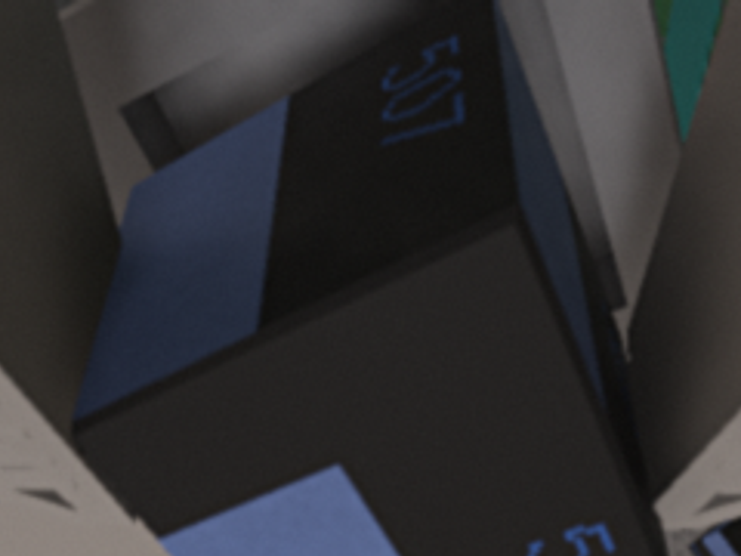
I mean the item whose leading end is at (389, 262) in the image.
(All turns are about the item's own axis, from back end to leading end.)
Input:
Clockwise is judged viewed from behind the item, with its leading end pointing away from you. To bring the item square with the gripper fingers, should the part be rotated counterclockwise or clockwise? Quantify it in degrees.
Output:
Clockwise, 27 degrees
